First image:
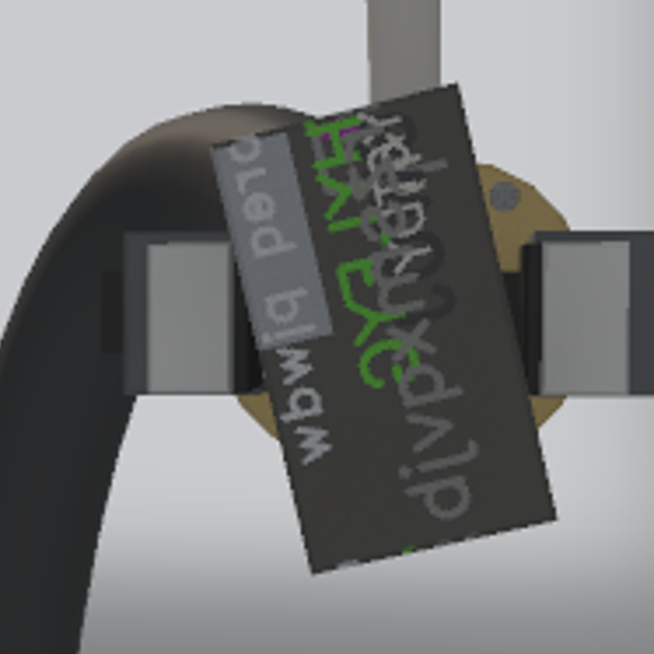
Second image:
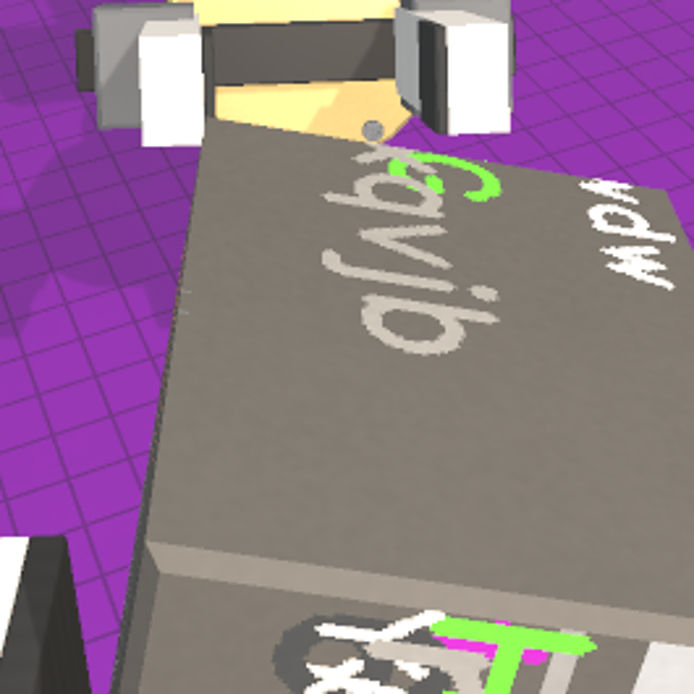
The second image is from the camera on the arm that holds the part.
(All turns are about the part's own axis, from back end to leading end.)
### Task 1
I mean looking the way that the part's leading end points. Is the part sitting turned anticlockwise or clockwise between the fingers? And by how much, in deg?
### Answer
13 degrees clockwise
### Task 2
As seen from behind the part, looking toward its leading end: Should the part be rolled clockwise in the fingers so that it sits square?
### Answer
No
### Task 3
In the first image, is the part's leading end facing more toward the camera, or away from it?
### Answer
Toward
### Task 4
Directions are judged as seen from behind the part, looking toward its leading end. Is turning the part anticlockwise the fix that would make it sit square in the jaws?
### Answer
Yes
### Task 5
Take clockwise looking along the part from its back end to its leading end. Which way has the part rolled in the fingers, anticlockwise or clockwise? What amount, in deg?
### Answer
13 degrees clockwise
